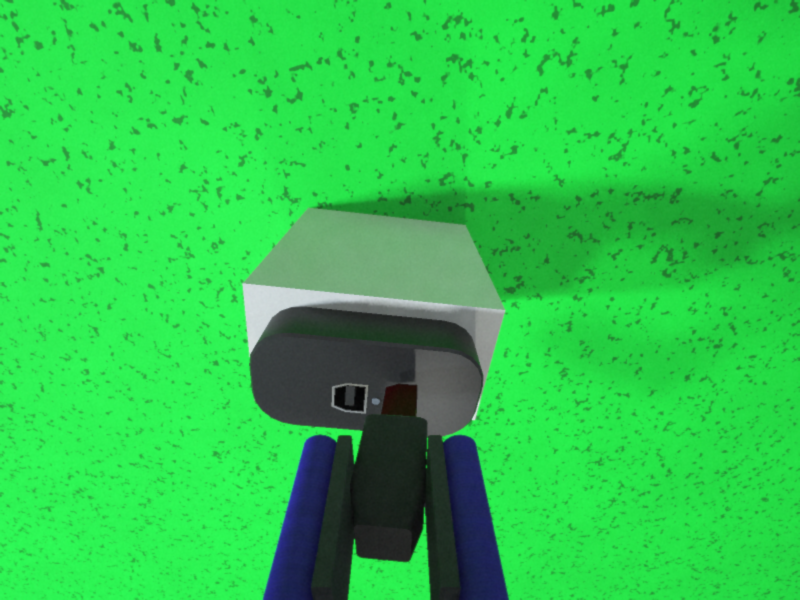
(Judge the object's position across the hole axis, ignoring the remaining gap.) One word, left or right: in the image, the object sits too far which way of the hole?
right
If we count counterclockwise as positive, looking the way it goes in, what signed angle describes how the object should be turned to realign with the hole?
-6°
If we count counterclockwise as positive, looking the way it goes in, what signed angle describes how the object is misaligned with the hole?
6°
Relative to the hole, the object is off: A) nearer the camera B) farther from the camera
A
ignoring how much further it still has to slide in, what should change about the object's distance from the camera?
make it farther
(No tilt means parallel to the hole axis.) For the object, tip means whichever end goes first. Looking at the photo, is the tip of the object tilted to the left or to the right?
To the right.
